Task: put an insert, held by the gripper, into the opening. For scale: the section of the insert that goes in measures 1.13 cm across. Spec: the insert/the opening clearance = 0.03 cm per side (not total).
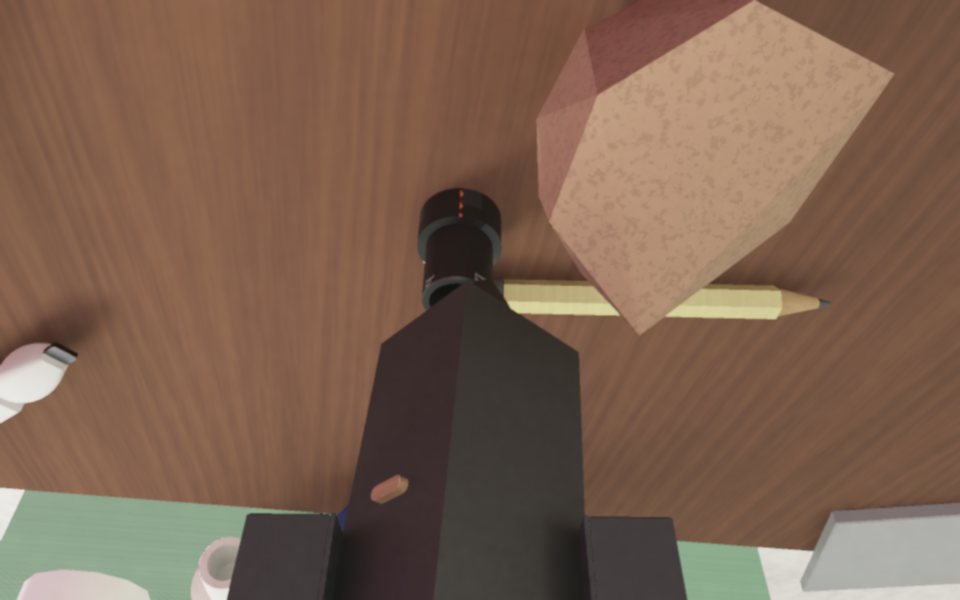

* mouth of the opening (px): [457, 302]
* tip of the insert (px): [484, 288]
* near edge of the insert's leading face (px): [484, 279]
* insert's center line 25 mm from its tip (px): [475, 393]
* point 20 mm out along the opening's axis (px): [454, 382]
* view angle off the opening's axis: 49 degrees
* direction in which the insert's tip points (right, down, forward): [0.07, -0.75, 0.66]
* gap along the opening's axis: 0.9 mm
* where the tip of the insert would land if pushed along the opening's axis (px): [484, 284]
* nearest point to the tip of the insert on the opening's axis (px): [457, 305]
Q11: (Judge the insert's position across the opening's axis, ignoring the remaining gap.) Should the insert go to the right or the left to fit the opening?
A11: It should go to the left.
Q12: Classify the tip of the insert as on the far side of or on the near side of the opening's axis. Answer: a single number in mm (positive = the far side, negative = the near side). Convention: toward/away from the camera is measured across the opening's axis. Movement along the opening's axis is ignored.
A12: -5.6
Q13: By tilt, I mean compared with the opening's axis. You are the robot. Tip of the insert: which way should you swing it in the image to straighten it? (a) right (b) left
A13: b
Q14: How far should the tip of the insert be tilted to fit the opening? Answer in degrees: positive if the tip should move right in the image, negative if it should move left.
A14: -3°
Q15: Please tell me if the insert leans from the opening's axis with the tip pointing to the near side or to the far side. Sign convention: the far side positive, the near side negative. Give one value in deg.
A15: 0
